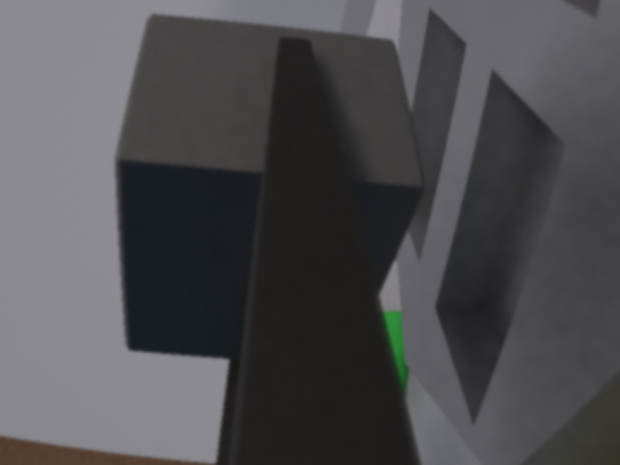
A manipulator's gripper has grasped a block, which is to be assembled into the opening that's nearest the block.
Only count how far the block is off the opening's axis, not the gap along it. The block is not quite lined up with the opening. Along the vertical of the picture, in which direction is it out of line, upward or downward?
Upward

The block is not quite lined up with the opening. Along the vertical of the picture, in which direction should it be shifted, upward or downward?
Downward

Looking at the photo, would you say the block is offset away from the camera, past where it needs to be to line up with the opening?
Yes

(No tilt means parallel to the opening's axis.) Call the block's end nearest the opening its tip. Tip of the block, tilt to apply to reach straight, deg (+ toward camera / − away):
3°

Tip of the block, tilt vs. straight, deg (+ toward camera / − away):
-3°

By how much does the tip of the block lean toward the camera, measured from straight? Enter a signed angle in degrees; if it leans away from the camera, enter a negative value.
-3°
